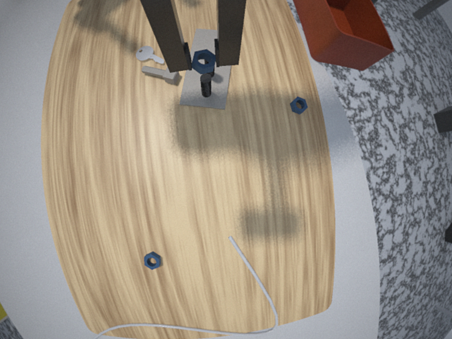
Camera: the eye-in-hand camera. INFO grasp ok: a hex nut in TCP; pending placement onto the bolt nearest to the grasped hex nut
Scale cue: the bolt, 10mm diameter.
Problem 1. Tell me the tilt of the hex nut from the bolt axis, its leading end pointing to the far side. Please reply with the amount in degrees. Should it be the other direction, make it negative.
-2
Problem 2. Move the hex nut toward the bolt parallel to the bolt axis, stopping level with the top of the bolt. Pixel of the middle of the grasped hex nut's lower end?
(203, 78)
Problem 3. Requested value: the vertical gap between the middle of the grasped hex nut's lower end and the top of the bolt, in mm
24 mm
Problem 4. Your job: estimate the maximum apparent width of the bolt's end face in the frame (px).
11 px
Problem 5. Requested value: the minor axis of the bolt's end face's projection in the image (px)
10 px
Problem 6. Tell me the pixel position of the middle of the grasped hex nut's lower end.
(202, 64)
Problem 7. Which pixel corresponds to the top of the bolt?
(205, 77)
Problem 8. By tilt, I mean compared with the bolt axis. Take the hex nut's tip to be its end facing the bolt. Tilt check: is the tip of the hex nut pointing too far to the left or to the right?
left
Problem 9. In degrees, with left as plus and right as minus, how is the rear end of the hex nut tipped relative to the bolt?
-10°
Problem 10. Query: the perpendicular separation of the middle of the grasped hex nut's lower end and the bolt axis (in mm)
2 mm
